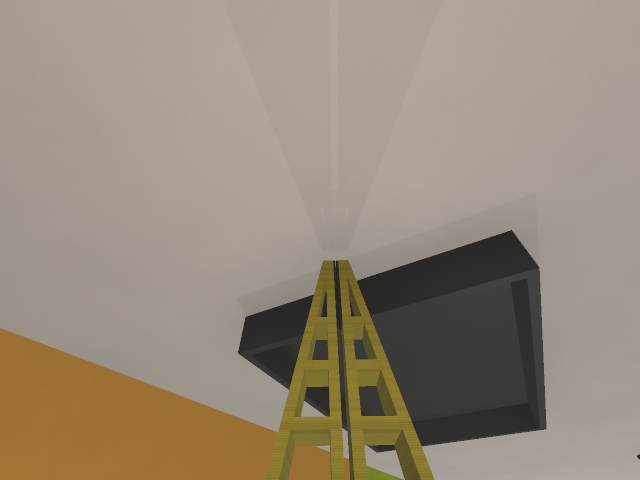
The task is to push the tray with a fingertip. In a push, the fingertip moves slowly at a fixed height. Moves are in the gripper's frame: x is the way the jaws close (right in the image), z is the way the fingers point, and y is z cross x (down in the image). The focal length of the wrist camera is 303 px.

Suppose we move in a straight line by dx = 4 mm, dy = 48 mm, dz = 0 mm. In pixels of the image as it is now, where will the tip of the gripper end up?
(341, 330)

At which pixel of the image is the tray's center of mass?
(417, 374)

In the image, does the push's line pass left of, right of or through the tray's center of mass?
Left of it

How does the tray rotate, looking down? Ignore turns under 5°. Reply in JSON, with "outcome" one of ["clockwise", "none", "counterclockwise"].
{"outcome": "counterclockwise"}

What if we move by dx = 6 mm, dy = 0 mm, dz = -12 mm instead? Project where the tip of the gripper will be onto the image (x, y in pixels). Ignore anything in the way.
(353, 288)

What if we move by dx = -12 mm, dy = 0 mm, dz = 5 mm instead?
(306, 256)

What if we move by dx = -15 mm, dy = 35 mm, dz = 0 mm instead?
(302, 315)
